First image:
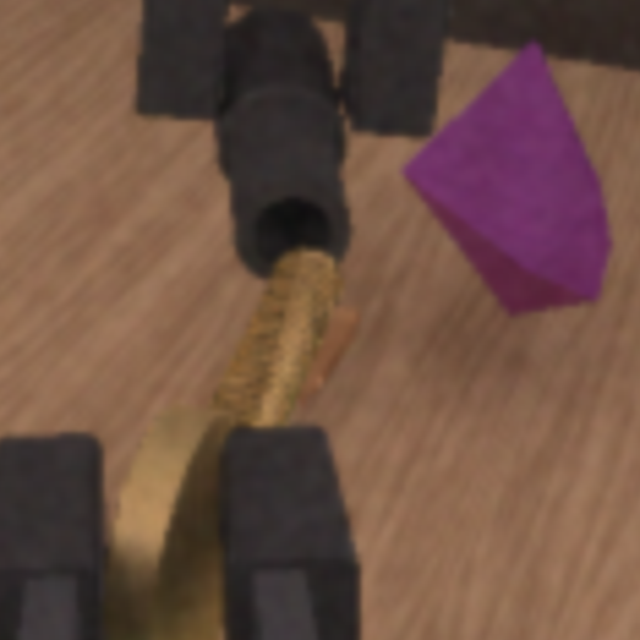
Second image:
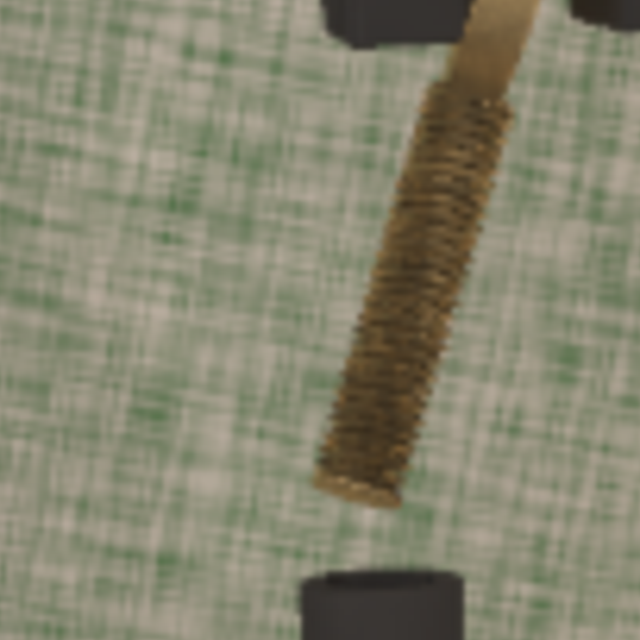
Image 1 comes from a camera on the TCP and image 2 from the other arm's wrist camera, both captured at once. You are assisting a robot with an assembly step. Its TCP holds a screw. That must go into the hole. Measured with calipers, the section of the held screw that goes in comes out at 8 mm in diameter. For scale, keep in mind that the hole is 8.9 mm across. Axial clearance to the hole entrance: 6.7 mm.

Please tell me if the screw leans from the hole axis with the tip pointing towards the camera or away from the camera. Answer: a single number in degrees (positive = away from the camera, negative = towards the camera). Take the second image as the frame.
-16

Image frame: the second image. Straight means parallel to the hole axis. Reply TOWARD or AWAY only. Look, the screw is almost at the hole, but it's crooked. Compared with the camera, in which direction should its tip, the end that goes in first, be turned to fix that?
AWAY

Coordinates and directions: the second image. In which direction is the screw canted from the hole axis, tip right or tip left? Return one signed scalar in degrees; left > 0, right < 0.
+18

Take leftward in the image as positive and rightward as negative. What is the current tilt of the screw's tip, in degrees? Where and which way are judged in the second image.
18°

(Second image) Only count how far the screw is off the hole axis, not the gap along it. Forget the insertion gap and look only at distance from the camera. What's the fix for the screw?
Move it toward the camera.

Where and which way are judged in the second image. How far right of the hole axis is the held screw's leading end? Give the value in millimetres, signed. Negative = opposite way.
-2

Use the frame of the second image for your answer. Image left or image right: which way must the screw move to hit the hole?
Image right

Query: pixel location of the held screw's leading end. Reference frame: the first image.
(311, 276)

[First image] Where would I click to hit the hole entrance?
(292, 233)

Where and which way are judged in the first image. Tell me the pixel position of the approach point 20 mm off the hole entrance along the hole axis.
(301, 314)

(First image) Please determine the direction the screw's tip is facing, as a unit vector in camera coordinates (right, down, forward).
[0.36, -0.62, 0.70]

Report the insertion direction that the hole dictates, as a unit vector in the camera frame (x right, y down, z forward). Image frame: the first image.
[0.04, -0.44, 0.89]

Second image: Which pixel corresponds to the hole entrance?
(380, 580)

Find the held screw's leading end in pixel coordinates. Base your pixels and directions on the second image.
(354, 496)

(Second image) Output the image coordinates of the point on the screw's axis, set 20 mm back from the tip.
(422, 263)

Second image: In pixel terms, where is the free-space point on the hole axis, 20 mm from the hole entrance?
(373, 330)

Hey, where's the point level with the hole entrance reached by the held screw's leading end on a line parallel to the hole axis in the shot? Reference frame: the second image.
(356, 577)

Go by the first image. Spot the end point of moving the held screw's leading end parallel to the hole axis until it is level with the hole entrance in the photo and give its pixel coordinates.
(307, 250)
